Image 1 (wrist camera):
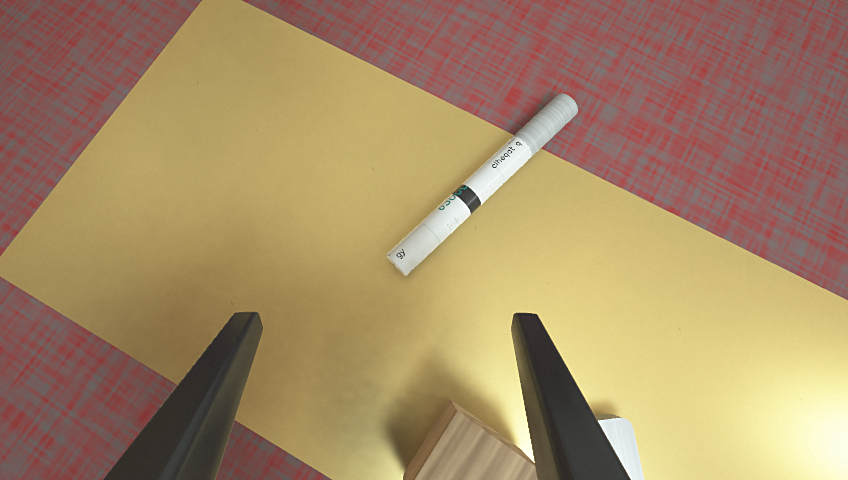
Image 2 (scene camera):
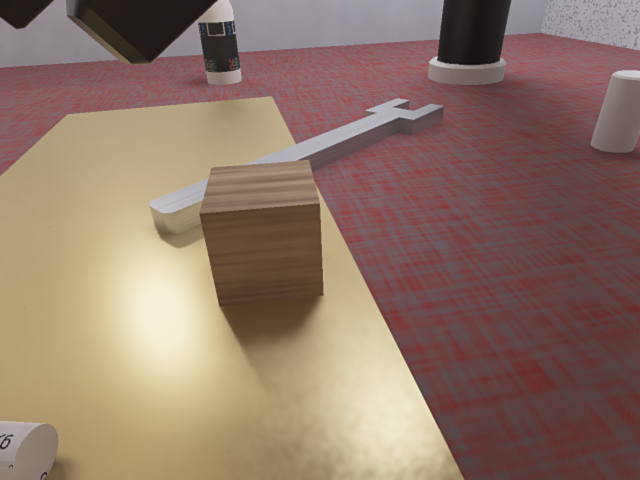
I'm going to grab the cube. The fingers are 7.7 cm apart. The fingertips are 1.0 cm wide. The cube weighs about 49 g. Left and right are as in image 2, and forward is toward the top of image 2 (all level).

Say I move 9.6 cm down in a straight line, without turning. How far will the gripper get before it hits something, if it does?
About 8.7 cm
